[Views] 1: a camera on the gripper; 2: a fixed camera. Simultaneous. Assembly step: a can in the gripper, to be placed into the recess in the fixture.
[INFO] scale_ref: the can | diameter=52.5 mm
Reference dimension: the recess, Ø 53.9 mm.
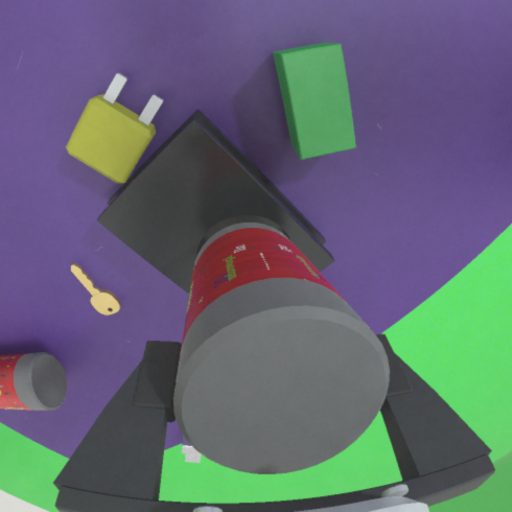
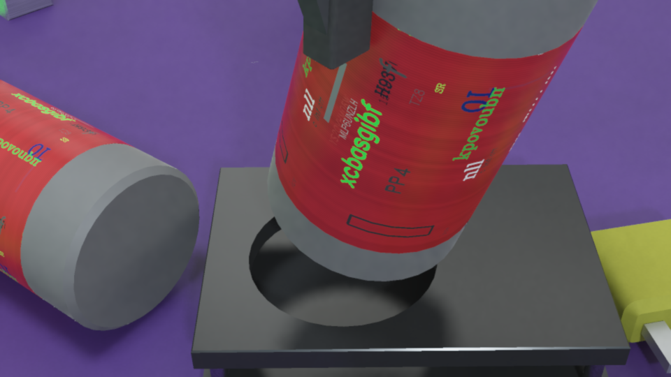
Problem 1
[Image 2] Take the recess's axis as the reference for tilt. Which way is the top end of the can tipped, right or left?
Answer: It's tipped right.

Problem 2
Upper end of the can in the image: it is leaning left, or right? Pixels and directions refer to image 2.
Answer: right

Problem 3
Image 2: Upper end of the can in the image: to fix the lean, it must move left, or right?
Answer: left

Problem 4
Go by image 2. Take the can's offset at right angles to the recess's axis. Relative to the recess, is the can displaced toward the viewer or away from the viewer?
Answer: Toward the viewer

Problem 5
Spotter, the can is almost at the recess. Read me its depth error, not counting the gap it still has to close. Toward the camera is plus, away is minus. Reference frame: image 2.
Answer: +4.8 mm

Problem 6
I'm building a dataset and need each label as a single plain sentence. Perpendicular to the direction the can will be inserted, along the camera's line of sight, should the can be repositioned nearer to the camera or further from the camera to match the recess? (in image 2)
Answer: It should be repositioned further from the camera.

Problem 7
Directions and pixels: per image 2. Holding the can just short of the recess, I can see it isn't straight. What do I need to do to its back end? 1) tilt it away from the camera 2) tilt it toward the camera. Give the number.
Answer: 1

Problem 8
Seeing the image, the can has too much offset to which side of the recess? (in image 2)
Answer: The right

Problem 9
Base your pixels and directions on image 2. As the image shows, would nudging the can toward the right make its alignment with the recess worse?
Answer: Yes

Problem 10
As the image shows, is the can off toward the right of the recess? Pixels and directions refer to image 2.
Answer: Yes
